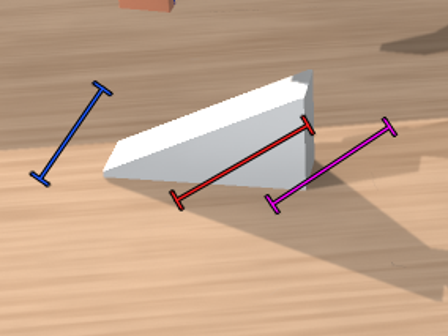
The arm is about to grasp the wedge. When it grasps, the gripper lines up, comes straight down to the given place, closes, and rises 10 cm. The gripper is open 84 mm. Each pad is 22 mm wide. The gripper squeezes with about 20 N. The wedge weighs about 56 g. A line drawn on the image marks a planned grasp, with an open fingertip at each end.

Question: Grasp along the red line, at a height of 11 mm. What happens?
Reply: It's held firmly, and lifts cleanly.
